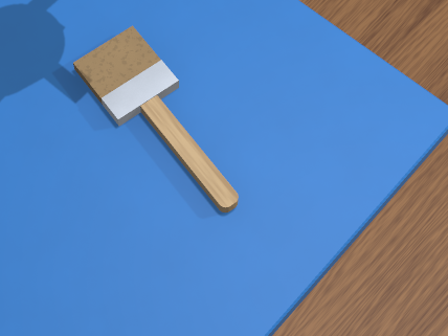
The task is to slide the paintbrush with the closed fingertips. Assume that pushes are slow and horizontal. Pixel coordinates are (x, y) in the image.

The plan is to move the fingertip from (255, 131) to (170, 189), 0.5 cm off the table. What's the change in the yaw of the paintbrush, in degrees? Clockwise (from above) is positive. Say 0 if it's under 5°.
24
